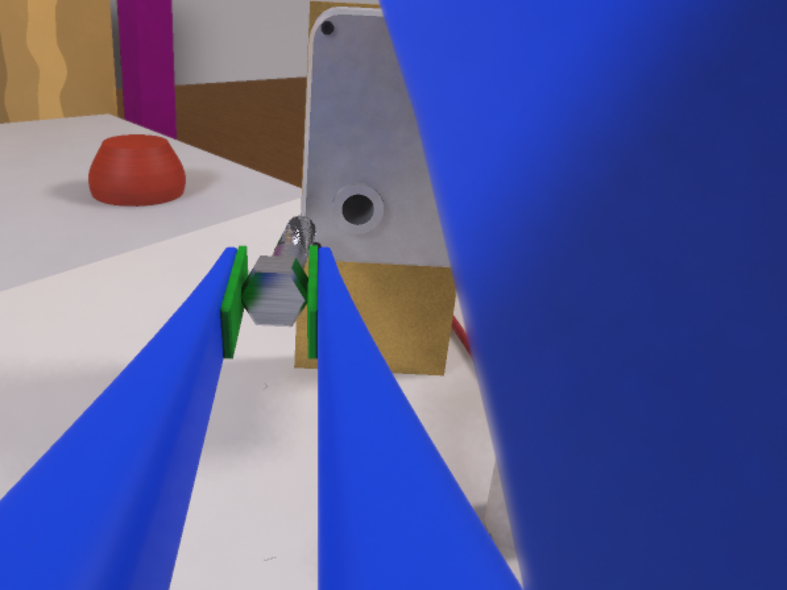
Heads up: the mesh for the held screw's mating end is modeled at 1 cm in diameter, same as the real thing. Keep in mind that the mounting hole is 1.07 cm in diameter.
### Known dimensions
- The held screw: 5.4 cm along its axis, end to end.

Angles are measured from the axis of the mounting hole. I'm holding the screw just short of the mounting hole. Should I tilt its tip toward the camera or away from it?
Toward the camera.
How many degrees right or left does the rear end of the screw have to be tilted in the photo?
5° right.
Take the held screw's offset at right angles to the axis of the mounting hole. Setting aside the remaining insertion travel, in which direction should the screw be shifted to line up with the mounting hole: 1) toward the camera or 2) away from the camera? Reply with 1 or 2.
1
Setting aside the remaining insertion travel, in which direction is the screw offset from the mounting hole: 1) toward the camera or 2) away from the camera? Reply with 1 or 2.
2
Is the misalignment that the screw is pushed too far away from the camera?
Yes
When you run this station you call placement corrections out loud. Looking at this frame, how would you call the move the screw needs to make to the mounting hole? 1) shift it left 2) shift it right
2
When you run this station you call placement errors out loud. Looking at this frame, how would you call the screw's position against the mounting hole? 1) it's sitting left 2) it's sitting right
1
